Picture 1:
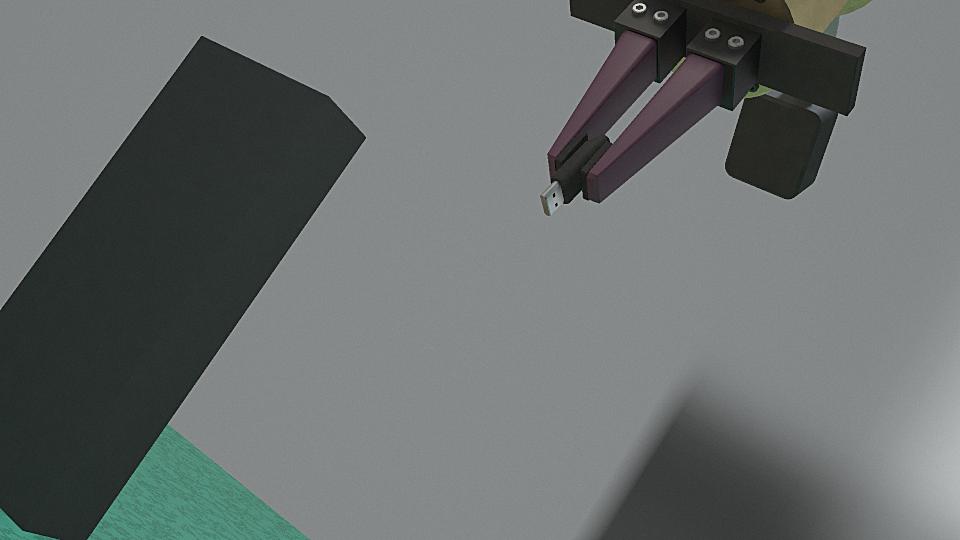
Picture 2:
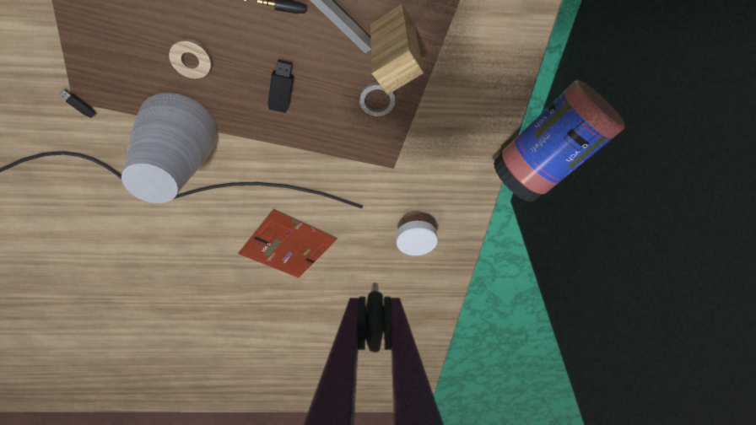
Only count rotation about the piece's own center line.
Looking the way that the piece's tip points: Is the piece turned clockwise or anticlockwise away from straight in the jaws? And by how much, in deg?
clockwise, 9°

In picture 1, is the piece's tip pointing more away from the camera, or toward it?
toward

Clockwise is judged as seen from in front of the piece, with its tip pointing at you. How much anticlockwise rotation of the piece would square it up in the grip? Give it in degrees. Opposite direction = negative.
-9

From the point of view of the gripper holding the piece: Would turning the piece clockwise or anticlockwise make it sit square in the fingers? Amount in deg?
anticlockwise, 9°

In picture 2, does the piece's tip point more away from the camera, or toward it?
away
